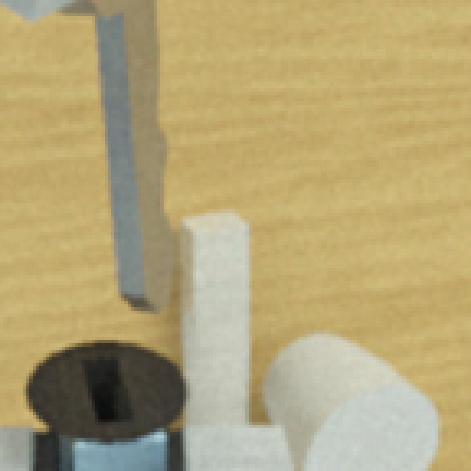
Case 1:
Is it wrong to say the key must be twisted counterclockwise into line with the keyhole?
No

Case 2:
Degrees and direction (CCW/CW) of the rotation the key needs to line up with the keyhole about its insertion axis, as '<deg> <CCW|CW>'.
32.1 CCW

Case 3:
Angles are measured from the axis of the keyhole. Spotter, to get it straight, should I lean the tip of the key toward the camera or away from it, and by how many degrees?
Away from the camera, 8.0°

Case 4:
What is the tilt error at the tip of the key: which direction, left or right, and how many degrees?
Right, 5.2°

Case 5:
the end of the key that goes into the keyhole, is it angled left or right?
right

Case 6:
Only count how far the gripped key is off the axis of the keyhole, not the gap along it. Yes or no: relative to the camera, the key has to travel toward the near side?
Yes

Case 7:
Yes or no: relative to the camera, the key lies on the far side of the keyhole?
Yes

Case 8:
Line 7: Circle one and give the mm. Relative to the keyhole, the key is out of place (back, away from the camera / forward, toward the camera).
Back, away from the camera, 5 mm

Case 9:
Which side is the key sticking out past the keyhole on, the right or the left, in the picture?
right
